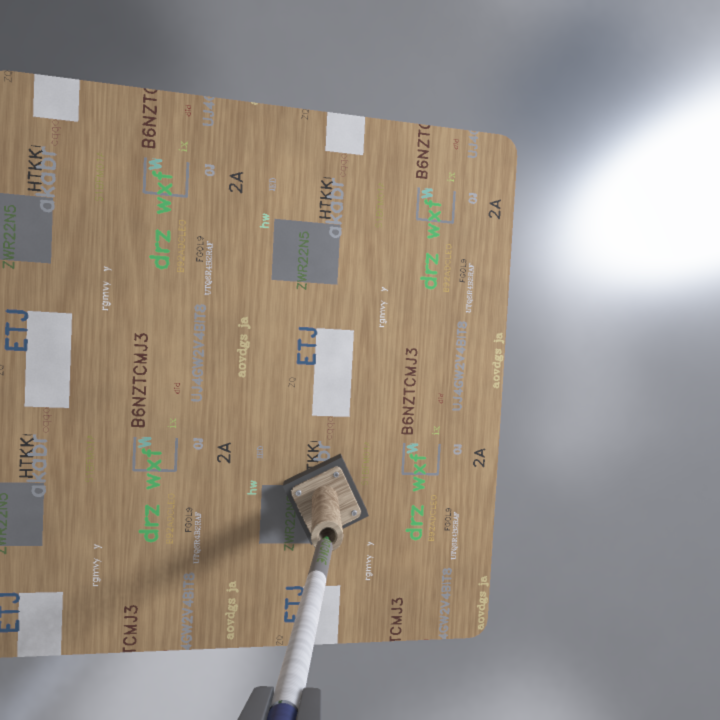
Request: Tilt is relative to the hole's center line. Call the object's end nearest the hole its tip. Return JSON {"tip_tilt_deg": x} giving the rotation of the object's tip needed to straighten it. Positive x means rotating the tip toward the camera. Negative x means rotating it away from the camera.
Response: {"tip_tilt_deg": 2}
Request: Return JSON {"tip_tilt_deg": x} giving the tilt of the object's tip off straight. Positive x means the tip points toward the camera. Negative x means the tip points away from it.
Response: {"tip_tilt_deg": -2}
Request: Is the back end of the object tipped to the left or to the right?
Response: left
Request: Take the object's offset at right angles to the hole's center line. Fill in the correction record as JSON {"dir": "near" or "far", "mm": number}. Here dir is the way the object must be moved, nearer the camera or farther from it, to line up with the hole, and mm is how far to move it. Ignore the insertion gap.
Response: {"dir": "far", "mm": 1.2}
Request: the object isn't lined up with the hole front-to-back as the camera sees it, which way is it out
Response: forward, toward the camera
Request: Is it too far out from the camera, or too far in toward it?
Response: Too far in toward the camera, 1.2 mm.
